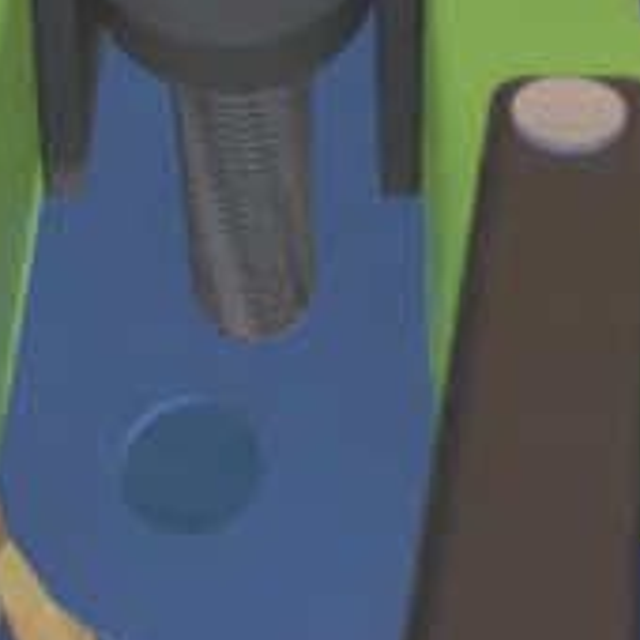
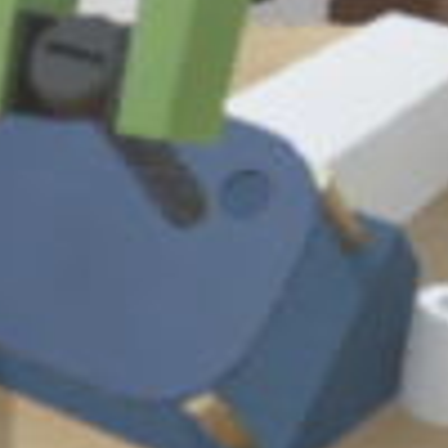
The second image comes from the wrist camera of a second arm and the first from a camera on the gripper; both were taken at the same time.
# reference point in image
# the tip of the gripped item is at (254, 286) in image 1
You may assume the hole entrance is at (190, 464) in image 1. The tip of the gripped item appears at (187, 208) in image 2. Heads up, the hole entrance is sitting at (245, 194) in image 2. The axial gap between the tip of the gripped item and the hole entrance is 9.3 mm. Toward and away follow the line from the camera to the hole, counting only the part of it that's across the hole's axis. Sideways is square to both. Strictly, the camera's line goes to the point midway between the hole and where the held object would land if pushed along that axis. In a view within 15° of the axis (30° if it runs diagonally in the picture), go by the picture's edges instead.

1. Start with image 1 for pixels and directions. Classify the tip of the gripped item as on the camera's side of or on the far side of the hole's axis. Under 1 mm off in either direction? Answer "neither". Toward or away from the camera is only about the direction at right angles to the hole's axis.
Far side
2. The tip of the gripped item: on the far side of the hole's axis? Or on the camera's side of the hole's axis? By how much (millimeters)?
Far side, 7.5 mm
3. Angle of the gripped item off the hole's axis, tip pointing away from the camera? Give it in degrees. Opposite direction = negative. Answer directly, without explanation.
+1
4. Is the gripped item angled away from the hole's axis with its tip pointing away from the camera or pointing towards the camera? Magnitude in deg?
Away, 1°
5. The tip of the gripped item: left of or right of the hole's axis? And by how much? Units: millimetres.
Right, 5.8 mm
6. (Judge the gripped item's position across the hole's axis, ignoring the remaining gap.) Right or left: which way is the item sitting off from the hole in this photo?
right
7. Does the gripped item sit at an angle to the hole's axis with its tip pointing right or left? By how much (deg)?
Left, 1°
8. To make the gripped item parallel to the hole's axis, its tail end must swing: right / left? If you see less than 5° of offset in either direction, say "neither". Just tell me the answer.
neither
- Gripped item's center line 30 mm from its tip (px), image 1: (240, 64)
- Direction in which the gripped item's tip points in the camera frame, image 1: [0.00, 0.56, 0.83]
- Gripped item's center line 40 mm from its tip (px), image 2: (94, 79)
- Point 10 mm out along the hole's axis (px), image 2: (227, 166)
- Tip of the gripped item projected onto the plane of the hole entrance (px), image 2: (205, 233)
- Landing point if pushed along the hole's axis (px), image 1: (261, 344)
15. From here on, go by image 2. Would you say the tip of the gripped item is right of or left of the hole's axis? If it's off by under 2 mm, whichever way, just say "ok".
Left
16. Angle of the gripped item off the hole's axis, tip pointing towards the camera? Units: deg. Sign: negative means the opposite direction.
+1
